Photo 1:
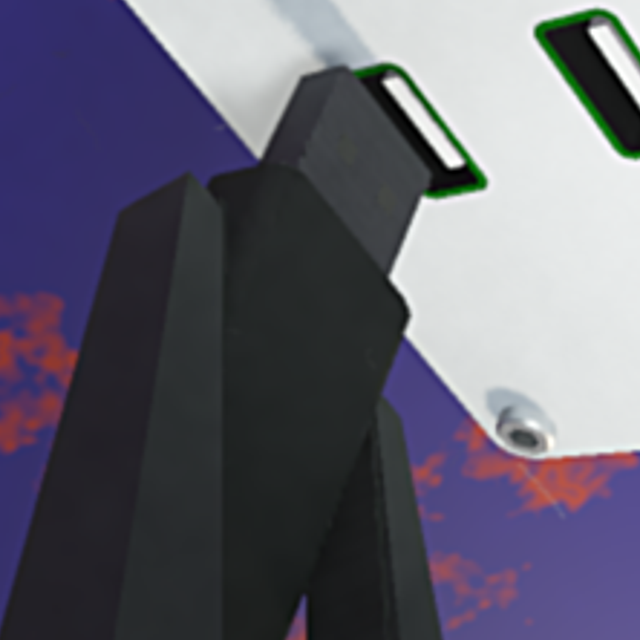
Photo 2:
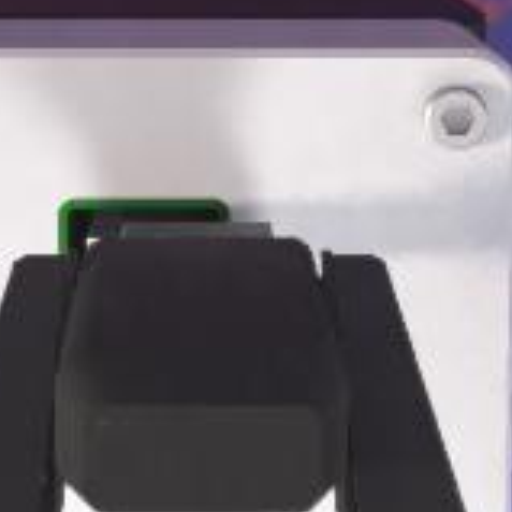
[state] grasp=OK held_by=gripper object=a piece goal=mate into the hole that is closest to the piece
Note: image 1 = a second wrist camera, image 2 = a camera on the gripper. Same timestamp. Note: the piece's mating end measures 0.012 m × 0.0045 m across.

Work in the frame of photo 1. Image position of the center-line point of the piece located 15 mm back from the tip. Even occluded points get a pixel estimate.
(299,277)
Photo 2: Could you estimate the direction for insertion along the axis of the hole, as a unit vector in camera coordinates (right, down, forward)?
[0.00, -0.11, 0.99]
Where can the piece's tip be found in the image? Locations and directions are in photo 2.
(197,248)
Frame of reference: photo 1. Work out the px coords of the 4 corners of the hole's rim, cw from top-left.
(339,81), (394,67), (482,183), (427,194)
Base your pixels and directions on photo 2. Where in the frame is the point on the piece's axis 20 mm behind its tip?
(199,319)
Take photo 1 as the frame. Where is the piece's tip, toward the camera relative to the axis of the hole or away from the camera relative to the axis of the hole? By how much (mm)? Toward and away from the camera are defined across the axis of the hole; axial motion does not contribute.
2.9 mm toward
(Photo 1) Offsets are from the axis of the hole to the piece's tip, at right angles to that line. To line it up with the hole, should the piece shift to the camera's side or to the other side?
the other side
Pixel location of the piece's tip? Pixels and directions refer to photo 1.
(367,124)
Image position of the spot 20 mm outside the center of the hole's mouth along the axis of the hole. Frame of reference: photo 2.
(135,304)
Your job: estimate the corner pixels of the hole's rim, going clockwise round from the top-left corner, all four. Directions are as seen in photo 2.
(66,207), (221,207), (221,269), (67,269)
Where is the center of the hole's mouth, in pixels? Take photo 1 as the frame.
(411,132)
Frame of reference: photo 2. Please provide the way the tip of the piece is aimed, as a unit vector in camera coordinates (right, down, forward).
[-0.01, -0.12, 0.99]
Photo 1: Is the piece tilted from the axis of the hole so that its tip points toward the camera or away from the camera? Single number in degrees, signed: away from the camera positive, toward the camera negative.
0
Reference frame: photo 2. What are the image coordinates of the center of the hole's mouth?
(144,238)
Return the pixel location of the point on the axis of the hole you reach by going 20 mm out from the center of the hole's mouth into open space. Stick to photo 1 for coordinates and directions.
(325,337)
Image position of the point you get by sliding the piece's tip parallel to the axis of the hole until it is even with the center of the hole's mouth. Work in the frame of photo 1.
(381,93)
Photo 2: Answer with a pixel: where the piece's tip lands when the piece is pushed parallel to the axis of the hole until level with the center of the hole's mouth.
(197,238)
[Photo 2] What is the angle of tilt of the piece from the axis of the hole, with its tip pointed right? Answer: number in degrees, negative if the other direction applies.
0
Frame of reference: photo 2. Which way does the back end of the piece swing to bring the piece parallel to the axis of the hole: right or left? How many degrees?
0 degrees
